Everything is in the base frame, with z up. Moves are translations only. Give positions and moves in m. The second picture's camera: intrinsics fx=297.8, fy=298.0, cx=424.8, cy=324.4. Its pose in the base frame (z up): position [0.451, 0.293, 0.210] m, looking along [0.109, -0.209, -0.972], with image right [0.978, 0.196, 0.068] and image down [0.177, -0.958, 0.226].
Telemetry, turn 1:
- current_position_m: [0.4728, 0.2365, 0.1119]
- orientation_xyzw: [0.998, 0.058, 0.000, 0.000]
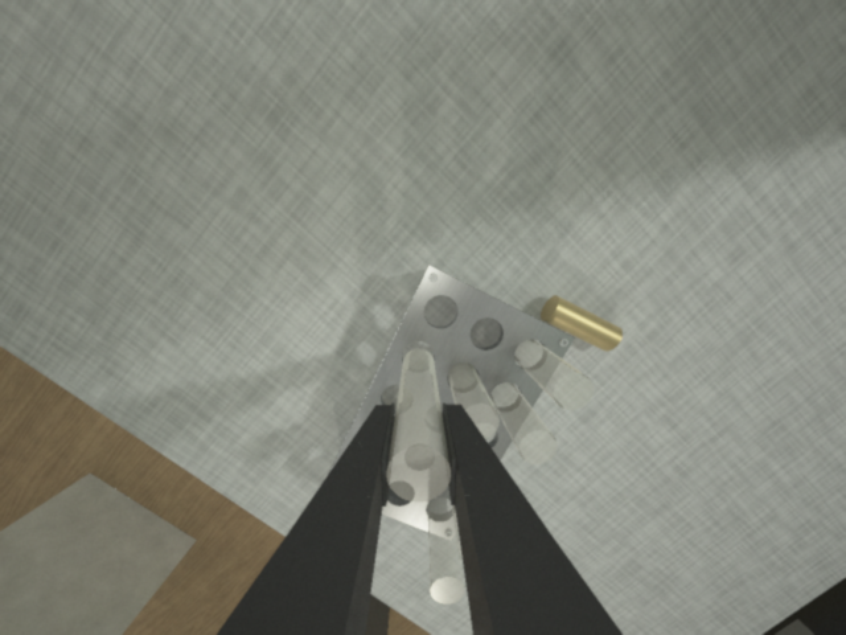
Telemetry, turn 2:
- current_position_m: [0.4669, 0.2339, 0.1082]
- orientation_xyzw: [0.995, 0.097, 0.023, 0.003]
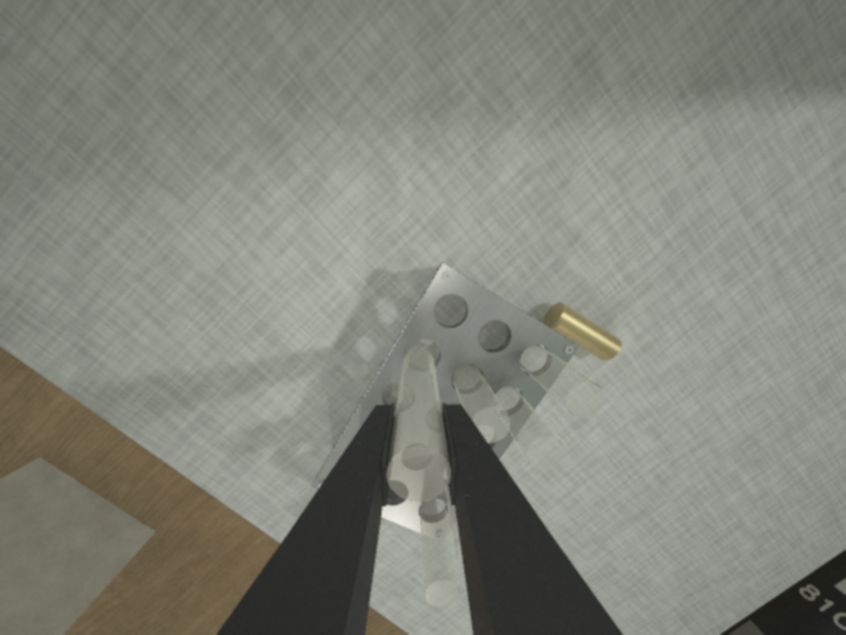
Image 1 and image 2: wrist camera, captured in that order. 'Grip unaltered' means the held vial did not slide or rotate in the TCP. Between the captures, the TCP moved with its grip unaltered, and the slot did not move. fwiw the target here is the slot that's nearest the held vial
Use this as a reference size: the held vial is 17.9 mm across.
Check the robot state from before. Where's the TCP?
[0.4669, 0.2339, 0.1082]
